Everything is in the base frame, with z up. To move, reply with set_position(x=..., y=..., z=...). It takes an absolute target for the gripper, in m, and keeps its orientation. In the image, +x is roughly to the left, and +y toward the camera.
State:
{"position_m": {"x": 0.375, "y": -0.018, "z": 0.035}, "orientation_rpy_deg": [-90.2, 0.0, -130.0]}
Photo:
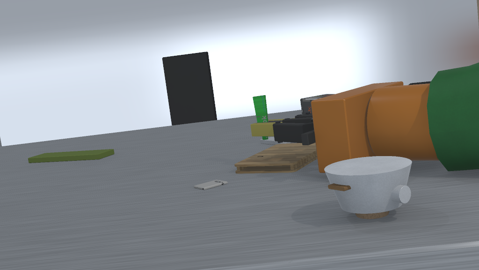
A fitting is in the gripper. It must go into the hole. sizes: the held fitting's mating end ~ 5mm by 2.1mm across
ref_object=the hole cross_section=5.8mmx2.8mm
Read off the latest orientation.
[-90.2, 0.0, -130.0]
